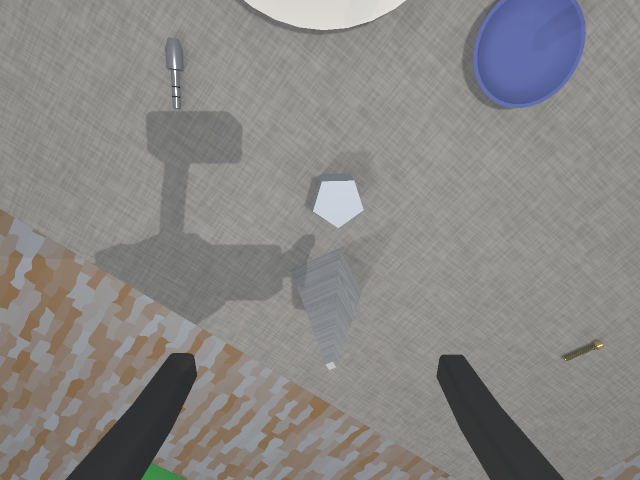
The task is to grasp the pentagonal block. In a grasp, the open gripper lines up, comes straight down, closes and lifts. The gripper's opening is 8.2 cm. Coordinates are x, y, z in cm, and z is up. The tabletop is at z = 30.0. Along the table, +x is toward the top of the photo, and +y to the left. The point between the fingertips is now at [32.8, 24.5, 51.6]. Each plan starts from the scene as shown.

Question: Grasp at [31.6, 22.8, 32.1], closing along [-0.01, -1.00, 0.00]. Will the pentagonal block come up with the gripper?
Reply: No

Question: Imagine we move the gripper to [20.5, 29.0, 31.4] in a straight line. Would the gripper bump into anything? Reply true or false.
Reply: true

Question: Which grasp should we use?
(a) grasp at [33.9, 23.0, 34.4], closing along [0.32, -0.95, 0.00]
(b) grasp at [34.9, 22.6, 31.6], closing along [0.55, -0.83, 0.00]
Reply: (b)

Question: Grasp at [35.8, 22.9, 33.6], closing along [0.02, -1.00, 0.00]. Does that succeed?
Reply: No.

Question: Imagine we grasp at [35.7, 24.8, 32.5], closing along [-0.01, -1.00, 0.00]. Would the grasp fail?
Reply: Yes

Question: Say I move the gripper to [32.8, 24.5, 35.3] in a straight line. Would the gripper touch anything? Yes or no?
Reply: No

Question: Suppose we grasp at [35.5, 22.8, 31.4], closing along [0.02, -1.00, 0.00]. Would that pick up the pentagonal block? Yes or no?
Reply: Yes

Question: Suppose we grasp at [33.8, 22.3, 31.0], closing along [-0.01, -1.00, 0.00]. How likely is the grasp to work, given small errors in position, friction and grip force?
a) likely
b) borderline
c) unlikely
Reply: a

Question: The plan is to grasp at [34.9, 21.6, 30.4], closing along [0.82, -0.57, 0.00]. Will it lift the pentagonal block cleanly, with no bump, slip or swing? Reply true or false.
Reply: true

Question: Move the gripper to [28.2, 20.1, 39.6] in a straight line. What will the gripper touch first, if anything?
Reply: Nothing

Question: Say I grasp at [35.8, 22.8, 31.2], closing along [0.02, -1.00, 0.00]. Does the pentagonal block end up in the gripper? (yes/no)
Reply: yes

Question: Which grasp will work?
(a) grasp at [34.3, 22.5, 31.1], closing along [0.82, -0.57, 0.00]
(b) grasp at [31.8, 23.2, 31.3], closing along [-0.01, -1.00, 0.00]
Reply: (a)
